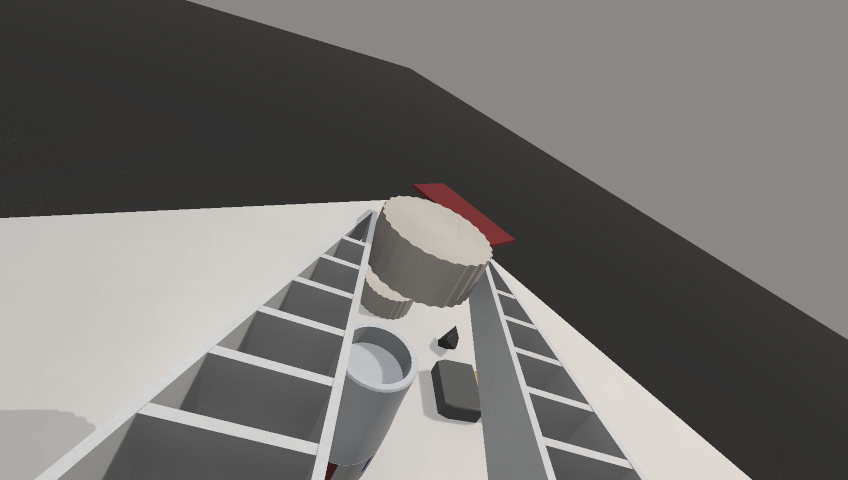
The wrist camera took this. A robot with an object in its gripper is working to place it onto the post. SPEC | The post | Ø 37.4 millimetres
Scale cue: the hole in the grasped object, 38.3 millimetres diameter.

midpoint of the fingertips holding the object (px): (423, 244)
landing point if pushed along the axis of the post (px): (378, 347)
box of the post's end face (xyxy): [337, 322, 417, 389]
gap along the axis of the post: 45.1 mm
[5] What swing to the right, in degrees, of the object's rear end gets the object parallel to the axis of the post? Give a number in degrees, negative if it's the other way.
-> 0
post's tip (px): (378, 353)
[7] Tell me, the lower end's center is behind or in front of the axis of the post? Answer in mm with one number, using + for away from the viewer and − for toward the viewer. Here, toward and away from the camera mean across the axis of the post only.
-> 3.2
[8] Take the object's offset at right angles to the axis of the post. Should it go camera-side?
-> Yes.
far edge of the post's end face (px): (390, 328)
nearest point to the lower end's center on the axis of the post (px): (419, 273)
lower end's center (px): (418, 267)
